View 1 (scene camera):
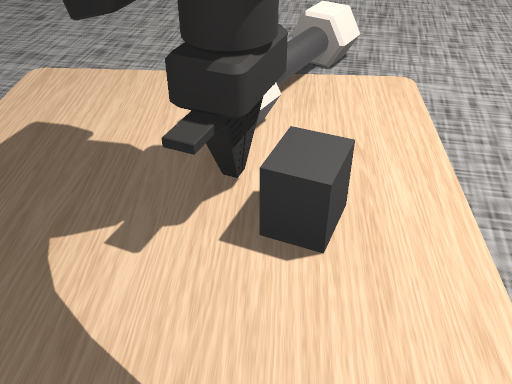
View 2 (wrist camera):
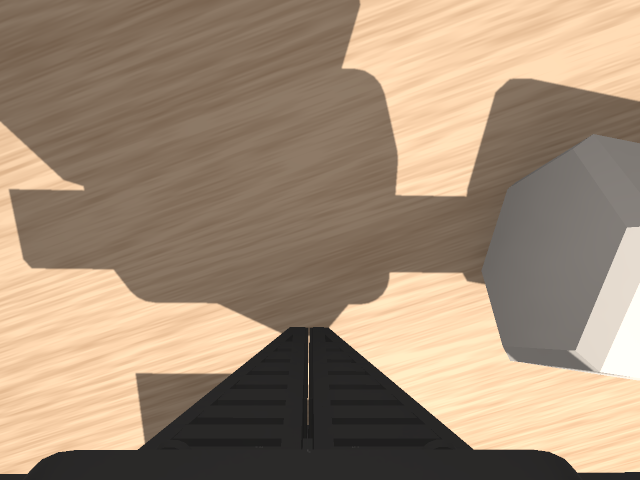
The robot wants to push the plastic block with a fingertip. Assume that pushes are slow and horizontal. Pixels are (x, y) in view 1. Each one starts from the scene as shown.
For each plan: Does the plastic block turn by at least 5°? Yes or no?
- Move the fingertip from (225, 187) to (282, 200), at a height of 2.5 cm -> Yes
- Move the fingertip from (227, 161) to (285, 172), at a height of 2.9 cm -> No
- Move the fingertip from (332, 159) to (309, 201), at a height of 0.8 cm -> No
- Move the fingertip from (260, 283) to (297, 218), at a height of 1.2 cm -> No
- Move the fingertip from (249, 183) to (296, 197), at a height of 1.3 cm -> No
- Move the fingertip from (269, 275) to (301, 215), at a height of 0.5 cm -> No
